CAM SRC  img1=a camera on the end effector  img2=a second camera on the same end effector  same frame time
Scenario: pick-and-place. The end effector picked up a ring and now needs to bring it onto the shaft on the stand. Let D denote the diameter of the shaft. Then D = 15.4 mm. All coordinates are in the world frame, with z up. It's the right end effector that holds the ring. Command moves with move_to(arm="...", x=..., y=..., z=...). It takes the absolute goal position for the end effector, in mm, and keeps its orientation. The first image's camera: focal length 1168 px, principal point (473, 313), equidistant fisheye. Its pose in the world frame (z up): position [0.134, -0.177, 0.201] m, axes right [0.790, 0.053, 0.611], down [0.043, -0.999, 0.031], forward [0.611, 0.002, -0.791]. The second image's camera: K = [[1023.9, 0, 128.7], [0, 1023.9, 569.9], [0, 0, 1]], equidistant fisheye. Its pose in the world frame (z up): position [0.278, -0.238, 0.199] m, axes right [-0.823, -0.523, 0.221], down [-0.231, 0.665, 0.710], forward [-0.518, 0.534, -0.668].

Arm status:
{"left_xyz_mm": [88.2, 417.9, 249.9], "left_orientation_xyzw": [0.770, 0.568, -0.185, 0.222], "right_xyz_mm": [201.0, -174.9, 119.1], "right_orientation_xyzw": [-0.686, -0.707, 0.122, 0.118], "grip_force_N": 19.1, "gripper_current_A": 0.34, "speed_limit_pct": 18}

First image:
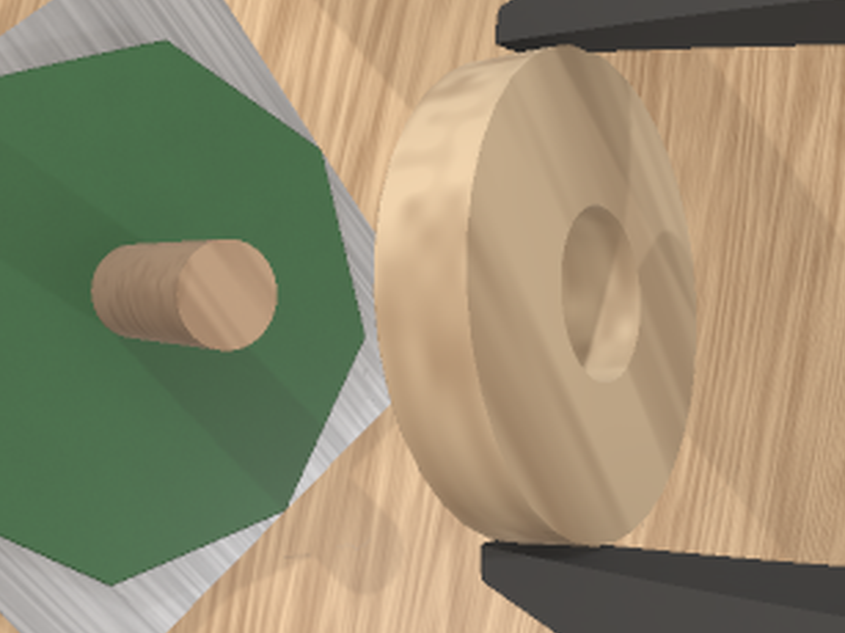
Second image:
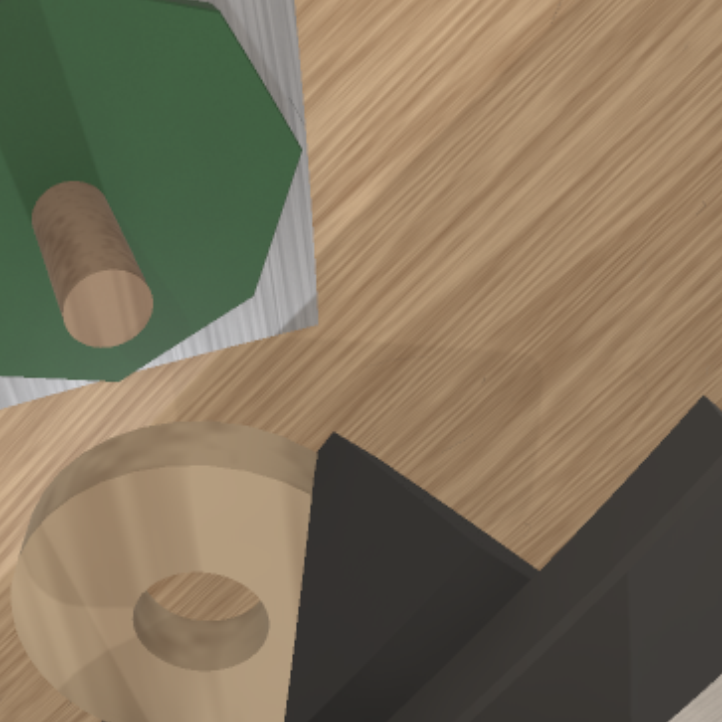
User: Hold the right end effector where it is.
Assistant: move_to(arm="right", x=201.0, y=-174.9, z=119.1)
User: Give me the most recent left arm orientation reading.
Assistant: [0.770, 0.568, -0.185, 0.222]
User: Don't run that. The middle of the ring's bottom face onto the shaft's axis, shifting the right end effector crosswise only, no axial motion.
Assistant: move_to(arm="right", x=200.5, y=-175.5, z=119.1)
